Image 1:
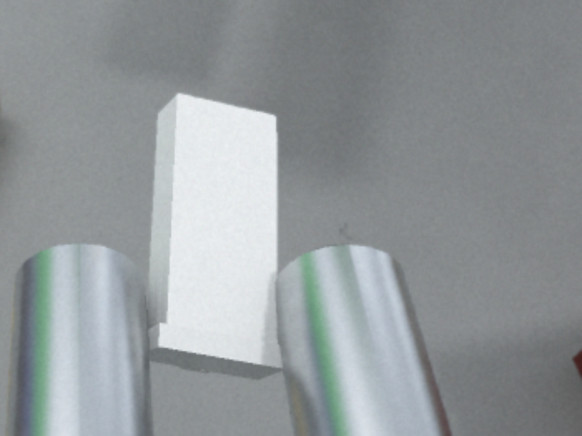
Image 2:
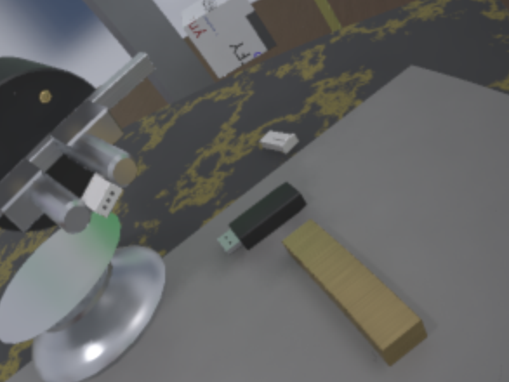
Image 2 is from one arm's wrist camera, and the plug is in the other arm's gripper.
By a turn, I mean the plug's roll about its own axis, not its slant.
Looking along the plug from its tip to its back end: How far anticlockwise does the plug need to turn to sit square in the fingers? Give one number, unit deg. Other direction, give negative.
-18.4
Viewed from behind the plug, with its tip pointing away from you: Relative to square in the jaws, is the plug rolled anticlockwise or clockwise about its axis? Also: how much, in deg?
18.4 degrees clockwise
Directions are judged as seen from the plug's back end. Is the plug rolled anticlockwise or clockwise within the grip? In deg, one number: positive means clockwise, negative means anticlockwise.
18.4
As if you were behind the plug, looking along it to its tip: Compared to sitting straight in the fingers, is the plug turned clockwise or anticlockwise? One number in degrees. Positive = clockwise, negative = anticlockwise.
18.4
